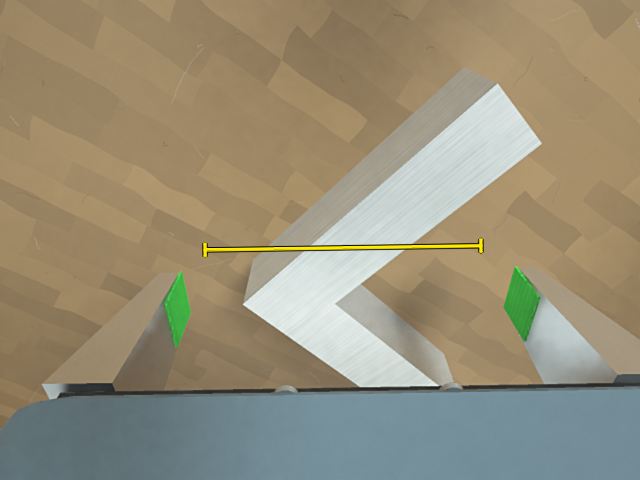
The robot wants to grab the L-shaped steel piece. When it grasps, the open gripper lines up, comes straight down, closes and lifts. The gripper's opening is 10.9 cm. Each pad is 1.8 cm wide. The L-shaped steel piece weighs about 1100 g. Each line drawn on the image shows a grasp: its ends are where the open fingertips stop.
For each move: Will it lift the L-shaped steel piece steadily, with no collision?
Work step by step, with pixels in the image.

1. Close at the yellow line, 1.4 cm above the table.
Open fingertips: (205, 249) and (480, 245)
Way in: clear.
The fingers overlap it by 1.7 cm from their tips.
Width at the pads: 5.2 cm
Once gripped, the pads press on it about 20° from head-on.
Weight: about 1100 g
Center of mass: (373, 276), 2.3 cm horizontally from the middle of where it's gripped
That's more twist than the pads can resist.
Answer: No
